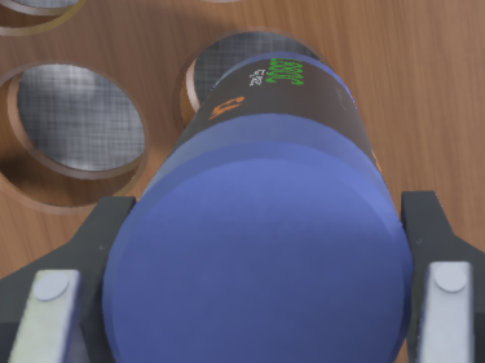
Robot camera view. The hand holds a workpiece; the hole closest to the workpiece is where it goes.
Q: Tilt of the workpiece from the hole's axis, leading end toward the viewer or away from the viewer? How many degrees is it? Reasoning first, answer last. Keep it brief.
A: Leading end at (280, 128)
50 mm back along its center line: (272, 195)
If it were straight, that would be at (265, 240)
The difference has a component of 41.8 px toward the viewer
At about 4.14 px/mm, that's 41.8 / 4.14 = 10.1 mm
Its back end leans asin(10.1 / 50) = 12° that way, so its leading end points away from the viewer
Answer: 12 degrees away
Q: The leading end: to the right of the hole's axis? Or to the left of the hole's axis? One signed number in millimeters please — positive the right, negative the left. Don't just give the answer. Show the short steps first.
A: Leading end at (280, 128), hole at (258, 107)
Gap along the axis ≈ 11.1 mm
Pushed straight in, it lands at (282, 112)
Its miss has a component of 24.6 px to the right
Scale that way ≈ 3.21 px/mm
Offset = 24.6 / 3.21 = 7.7 mm
Answer: 7.7
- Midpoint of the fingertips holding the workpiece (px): (272, 235)
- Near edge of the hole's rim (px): (270, 33)
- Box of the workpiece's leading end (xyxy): [207, 57, 351, 199]
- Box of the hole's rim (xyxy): [178, 32, 336, 177]
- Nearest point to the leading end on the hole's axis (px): (254, 124)
